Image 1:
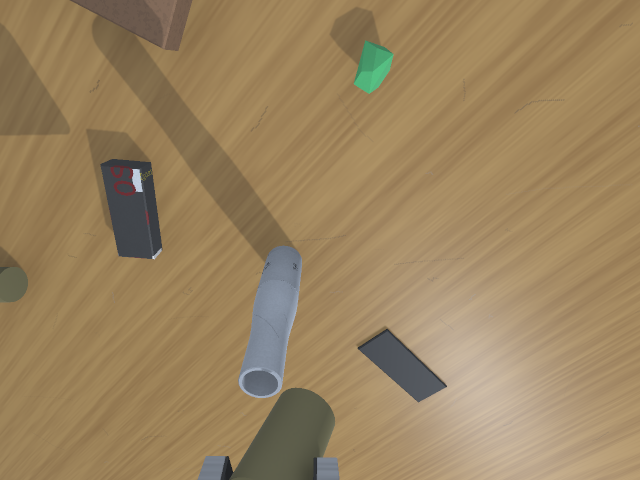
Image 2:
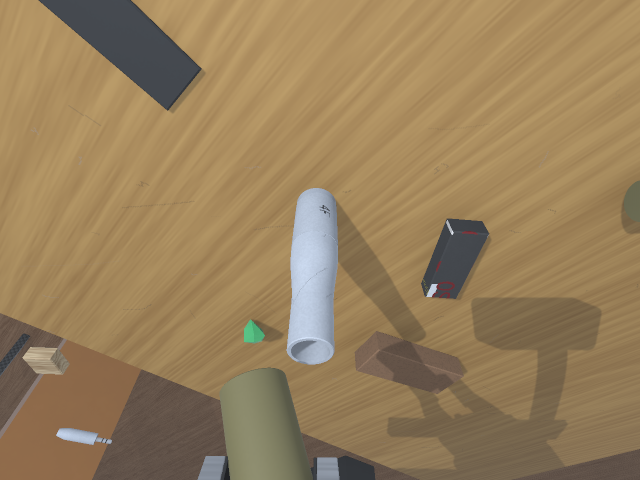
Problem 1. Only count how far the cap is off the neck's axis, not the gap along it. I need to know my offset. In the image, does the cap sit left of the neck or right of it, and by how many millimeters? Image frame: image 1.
Right of it, 14.9 mm
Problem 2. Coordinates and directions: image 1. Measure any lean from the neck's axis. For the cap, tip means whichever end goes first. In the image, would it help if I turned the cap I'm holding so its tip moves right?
No
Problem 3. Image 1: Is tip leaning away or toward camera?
away
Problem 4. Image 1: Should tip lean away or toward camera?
toward
